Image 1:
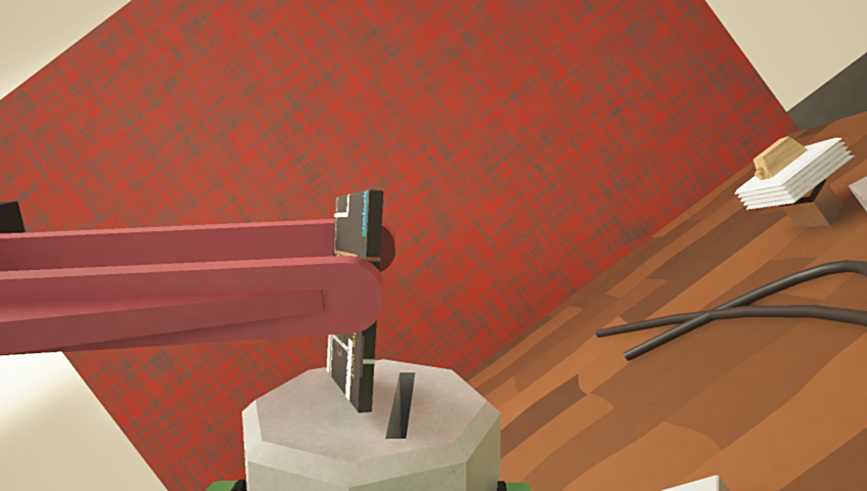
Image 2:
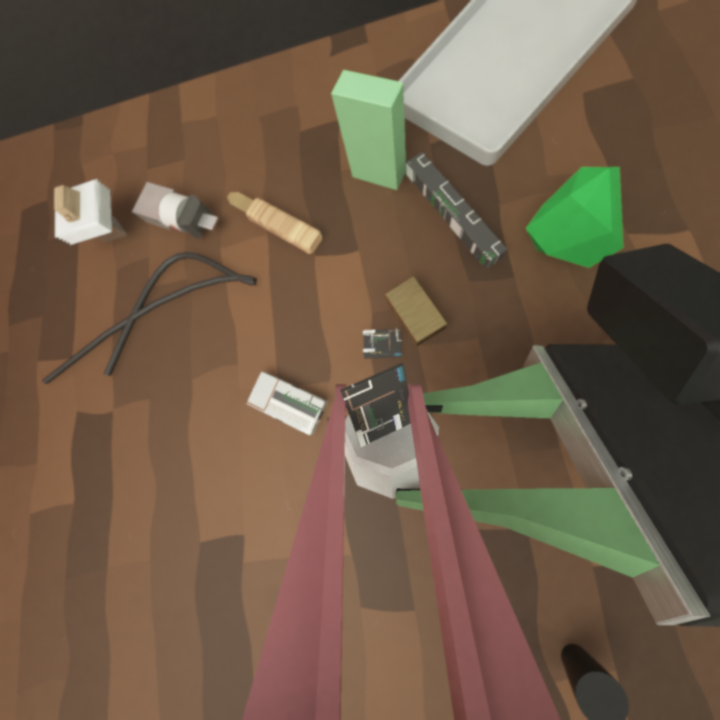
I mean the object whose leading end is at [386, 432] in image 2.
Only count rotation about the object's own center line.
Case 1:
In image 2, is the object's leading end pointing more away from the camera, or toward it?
away

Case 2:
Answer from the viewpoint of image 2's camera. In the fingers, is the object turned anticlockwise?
yes

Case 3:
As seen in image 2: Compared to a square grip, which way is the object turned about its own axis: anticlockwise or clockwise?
anticlockwise

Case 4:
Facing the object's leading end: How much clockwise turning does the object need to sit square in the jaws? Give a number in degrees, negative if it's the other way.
-20
